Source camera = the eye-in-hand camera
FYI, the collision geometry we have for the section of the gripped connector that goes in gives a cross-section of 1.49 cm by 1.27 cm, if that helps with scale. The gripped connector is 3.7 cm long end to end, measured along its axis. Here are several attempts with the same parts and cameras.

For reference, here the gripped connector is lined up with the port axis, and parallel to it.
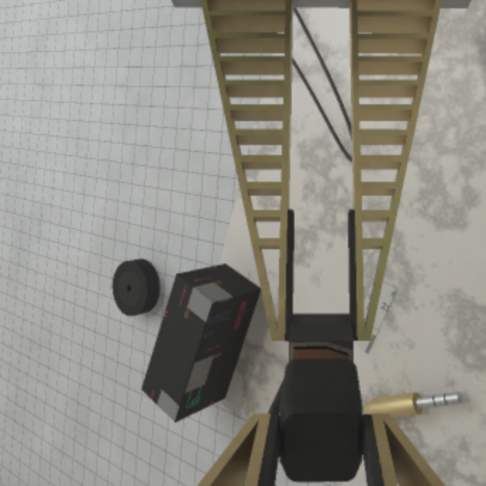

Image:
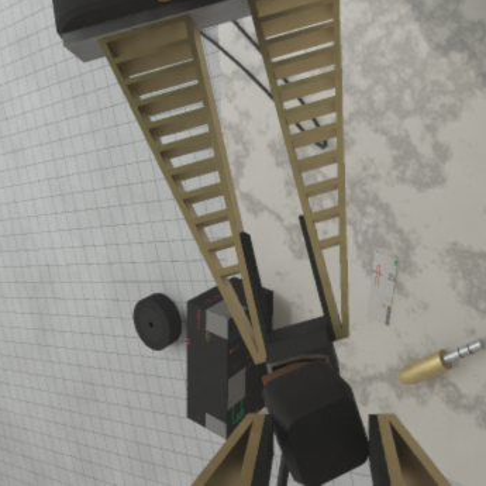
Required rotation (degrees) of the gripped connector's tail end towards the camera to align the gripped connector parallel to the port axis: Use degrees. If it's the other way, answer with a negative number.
-11
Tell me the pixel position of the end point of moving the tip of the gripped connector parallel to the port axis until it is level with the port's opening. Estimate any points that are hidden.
x=295, y=378
